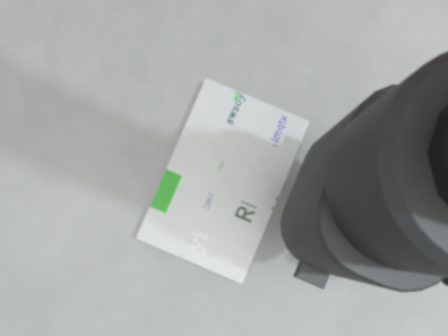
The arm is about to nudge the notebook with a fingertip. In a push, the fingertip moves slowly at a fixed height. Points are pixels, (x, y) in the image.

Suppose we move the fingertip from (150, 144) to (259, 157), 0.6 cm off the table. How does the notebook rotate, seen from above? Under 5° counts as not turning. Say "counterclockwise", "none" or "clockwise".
clockwise
